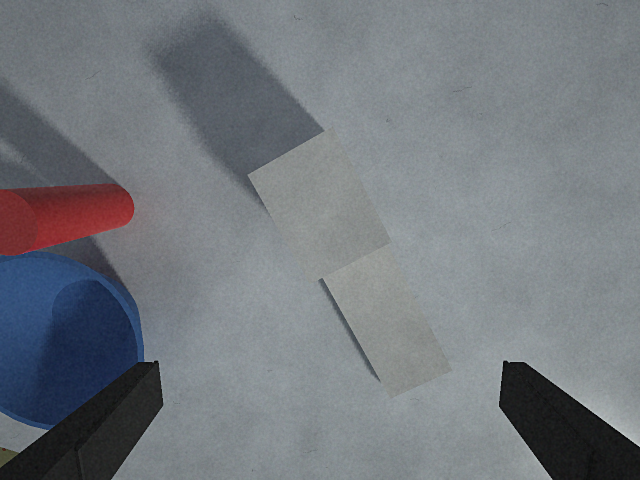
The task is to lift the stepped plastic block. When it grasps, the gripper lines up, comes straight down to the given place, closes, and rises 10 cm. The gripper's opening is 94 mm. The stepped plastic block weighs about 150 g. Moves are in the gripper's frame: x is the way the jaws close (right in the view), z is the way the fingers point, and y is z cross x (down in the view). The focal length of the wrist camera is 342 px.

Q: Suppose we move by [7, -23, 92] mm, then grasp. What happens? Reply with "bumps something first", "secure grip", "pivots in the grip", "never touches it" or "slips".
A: secure grip
